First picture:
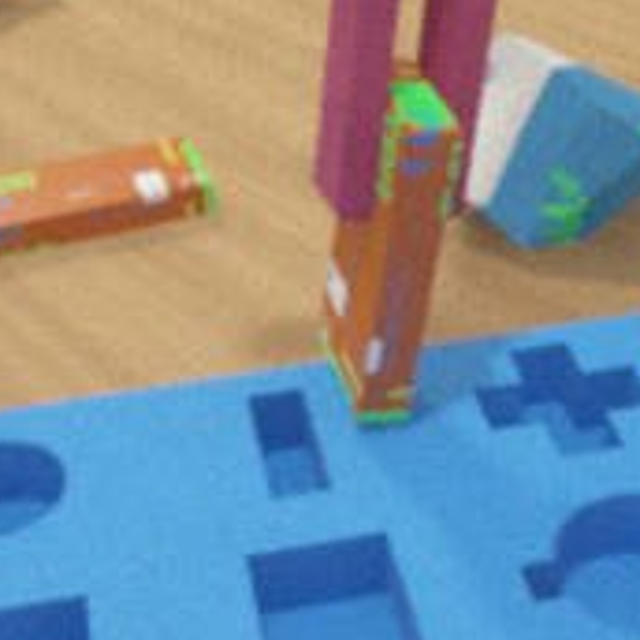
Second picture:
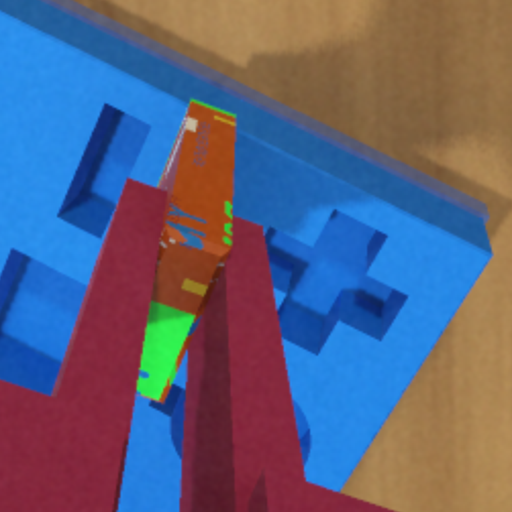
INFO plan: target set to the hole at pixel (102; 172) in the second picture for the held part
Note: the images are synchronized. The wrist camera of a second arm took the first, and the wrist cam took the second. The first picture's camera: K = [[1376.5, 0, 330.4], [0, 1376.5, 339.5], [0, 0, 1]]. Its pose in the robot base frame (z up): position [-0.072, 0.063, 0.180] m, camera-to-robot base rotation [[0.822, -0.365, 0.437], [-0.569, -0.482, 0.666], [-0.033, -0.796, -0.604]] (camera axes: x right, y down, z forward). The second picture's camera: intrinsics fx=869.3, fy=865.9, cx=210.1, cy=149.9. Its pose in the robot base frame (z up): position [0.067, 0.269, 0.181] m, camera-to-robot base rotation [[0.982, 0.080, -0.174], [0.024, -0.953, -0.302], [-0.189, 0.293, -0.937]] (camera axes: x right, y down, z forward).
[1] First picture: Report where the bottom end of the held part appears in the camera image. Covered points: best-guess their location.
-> (360, 378)

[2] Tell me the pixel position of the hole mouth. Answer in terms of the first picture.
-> (288, 440)

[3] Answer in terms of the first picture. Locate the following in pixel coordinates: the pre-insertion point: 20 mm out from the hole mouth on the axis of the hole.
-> (281, 346)

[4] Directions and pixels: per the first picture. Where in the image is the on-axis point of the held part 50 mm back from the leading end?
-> (405, 120)

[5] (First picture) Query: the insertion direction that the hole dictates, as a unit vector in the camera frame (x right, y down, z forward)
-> [0.03, 0.80, 0.60]

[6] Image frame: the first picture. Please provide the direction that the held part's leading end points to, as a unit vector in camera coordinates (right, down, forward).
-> [-0.13, 0.81, 0.57]

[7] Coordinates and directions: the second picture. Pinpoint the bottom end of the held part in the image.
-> (190, 164)

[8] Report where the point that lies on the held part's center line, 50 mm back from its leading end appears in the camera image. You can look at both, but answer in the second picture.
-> (167, 301)

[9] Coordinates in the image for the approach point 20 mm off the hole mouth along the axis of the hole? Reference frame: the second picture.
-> (67, 208)

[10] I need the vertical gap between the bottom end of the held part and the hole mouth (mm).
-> 2 mm

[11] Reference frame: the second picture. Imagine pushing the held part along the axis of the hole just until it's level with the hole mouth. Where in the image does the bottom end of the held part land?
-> (192, 161)

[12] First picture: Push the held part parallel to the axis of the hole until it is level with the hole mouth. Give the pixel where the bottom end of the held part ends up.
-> (360, 388)

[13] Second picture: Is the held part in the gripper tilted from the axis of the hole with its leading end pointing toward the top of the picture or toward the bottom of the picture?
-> up

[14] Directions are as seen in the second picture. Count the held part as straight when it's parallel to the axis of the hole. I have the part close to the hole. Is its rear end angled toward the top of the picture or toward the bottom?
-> Bottom

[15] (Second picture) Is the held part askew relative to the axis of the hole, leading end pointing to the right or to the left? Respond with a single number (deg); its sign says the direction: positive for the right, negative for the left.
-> -9

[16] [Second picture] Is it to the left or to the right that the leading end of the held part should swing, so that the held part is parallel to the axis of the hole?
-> right

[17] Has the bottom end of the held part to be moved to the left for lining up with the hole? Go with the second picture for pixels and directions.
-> yes

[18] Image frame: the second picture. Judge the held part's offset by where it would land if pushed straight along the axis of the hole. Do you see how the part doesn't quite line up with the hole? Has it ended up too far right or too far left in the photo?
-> It's ended up too far right.

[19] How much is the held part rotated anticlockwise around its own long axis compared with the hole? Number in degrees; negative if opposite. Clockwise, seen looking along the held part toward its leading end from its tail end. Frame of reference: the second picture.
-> 3

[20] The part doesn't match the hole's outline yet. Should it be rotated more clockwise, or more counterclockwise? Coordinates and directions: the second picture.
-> It should be rotated more clockwise.

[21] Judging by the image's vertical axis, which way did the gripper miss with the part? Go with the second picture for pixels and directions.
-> Up

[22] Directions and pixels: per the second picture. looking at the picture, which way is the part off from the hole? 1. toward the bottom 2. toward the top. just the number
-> 2

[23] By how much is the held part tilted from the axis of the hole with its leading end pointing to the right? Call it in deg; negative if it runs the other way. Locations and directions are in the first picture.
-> -9

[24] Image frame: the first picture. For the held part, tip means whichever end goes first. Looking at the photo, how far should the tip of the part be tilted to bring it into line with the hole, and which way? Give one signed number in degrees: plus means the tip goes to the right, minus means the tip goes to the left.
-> 9°
